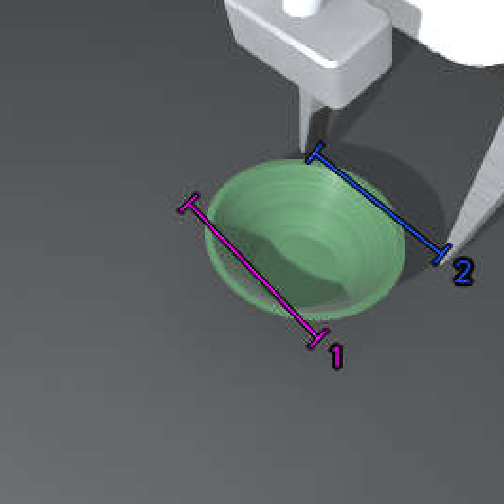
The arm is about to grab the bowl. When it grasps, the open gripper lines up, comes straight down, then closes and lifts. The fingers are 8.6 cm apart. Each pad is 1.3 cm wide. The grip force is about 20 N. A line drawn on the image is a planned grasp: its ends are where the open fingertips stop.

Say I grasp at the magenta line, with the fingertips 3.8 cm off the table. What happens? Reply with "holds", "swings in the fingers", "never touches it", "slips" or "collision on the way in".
never touches it
